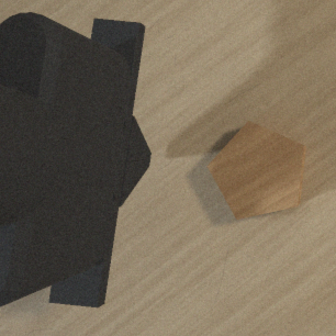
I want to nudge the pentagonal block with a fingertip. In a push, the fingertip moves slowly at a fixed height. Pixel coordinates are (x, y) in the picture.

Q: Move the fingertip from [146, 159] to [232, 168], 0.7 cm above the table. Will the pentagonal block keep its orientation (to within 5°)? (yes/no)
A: yes

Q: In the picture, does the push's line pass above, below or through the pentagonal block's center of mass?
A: Through it

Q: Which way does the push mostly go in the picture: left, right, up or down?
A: right
